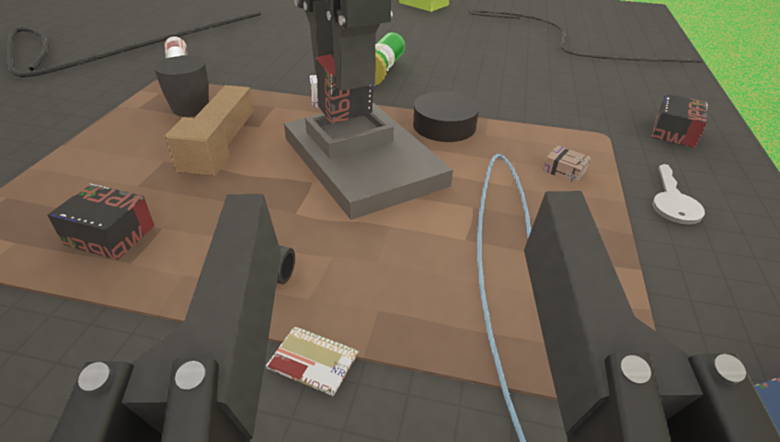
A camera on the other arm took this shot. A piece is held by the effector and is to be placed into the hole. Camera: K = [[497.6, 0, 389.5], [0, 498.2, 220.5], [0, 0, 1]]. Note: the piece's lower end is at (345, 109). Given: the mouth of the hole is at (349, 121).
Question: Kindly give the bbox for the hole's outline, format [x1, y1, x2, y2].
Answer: [314, 107, 384, 138]
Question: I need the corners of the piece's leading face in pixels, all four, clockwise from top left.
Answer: (318, 106), (357, 96), (371, 112), (331, 123)
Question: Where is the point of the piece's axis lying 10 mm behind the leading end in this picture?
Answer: (345, 96)
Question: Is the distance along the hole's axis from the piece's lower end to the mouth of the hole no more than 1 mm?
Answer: No
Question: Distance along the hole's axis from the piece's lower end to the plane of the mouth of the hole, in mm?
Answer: 7 mm
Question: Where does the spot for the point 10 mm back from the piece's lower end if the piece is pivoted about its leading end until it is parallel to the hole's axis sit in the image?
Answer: (344, 95)
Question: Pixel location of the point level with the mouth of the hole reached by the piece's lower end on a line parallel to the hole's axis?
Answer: (345, 118)
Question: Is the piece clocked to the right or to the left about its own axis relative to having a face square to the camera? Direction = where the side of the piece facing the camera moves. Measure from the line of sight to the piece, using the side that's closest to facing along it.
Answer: Right
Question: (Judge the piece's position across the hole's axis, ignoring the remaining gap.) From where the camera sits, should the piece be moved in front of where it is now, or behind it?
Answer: in front
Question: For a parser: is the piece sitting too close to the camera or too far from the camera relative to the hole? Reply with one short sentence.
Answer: It is too far from the camera.
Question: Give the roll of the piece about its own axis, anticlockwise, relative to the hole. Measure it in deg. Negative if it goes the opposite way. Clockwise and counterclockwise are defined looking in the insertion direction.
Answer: 0
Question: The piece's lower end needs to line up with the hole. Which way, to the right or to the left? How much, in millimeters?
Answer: 2 mm right
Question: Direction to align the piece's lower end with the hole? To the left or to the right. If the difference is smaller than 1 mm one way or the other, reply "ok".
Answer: Right
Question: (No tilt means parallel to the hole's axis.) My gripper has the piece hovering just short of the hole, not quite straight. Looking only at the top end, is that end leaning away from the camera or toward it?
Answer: Toward the camera.
